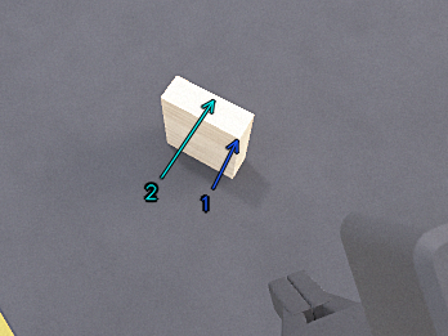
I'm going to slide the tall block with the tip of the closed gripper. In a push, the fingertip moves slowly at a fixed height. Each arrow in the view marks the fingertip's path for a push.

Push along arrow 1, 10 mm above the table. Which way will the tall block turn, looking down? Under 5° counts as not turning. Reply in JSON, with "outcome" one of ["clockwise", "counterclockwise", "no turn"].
{"outcome": "counterclockwise"}
